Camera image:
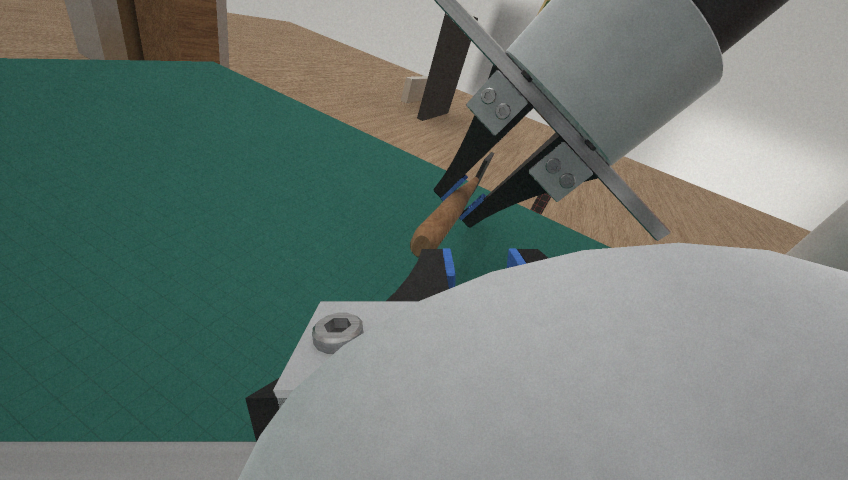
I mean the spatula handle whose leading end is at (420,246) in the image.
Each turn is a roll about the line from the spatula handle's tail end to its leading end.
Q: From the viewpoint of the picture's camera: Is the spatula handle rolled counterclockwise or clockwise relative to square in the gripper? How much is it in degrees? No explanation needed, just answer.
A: Counterclockwise, 20°
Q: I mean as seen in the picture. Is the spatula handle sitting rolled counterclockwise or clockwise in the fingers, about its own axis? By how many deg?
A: Counterclockwise, 20°
